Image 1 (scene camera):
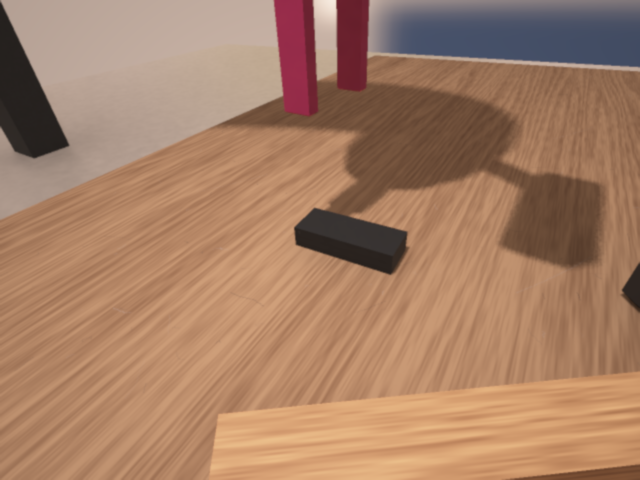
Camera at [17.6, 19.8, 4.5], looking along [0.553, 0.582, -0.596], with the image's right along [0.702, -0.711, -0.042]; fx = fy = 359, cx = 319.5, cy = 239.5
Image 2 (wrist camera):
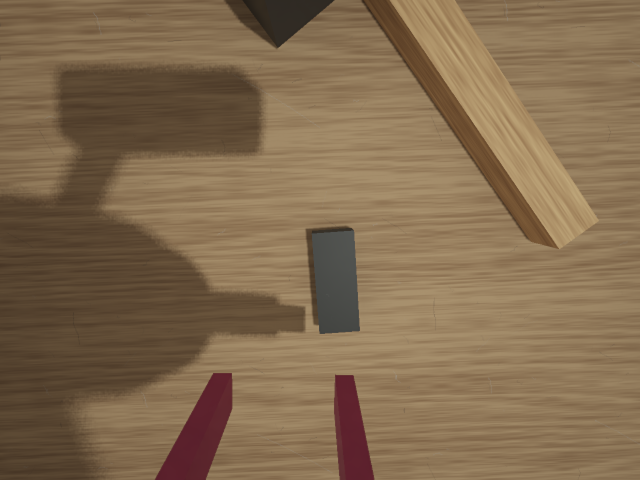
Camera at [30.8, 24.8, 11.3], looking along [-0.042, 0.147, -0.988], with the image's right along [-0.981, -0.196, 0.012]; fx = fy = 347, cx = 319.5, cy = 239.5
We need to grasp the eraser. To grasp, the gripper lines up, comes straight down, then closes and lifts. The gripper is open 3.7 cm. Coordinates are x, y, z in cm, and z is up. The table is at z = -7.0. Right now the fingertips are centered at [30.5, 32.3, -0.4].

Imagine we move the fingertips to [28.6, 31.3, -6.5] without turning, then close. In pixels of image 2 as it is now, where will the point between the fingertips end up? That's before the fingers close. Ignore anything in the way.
[331, 312]

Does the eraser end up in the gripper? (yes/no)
yes

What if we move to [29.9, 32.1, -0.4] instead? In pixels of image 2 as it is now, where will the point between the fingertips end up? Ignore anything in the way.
[299, 389]

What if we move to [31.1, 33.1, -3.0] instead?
[273, 370]

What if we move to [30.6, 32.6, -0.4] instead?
[280, 397]

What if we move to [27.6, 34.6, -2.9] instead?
[343, 416]

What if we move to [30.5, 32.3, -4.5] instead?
[291, 341]

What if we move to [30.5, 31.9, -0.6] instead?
[285, 378]

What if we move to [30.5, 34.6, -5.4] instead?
[284, 375]

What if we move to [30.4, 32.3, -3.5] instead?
[293, 351]
